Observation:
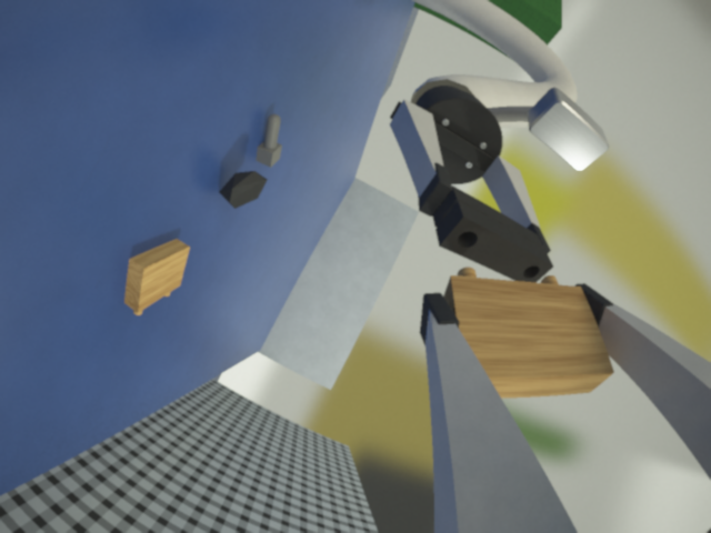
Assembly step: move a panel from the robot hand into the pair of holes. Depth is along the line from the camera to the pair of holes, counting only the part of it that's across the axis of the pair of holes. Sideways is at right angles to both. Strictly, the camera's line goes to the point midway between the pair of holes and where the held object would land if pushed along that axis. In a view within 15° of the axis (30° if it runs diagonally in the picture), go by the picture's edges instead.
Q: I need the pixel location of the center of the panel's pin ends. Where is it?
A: (509, 276)
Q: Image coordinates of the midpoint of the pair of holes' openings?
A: (502, 257)
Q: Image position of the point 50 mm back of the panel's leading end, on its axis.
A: (538, 386)
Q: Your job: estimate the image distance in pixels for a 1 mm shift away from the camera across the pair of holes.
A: 1.6
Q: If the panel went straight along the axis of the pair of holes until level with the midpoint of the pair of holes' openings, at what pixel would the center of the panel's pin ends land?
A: (505, 266)
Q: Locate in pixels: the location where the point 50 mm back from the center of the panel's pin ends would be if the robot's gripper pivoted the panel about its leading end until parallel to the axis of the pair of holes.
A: (543, 387)
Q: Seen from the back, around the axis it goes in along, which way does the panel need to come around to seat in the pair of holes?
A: Clockwise
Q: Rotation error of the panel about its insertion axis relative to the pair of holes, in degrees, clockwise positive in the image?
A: -23
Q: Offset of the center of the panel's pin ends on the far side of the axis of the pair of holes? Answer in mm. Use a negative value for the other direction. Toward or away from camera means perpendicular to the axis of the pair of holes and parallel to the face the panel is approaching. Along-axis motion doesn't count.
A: 6.5
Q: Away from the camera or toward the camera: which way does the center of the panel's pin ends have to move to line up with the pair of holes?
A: toward
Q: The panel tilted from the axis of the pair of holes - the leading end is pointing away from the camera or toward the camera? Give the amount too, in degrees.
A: away, 3°
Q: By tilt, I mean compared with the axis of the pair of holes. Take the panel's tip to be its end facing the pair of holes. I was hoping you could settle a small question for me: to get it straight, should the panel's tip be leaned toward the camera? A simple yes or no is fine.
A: Yes
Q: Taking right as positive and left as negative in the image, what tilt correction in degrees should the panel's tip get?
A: -2°
